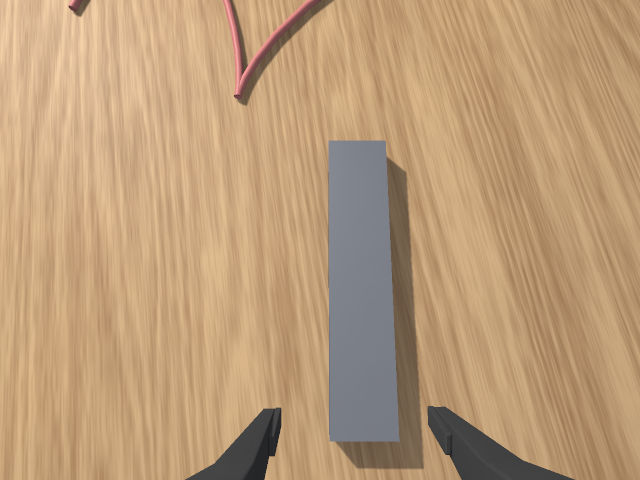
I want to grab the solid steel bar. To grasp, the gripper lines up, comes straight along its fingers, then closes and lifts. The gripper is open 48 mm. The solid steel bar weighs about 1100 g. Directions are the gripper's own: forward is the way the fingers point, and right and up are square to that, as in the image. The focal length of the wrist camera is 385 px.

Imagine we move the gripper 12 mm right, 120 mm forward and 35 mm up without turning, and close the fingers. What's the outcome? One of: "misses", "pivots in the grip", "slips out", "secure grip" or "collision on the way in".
misses

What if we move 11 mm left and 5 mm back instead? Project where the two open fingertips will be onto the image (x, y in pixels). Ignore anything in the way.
(244, 423) and (395, 422)

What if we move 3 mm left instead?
(273, 417) and (419, 416)

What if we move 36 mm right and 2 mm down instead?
(390, 420) and (536, 418)

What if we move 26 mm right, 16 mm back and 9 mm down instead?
(366, 472) and (534, 470)

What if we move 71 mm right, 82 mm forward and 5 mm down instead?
(428, 353) and (517, 352)

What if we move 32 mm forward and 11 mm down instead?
(289, 408) and (406, 407)
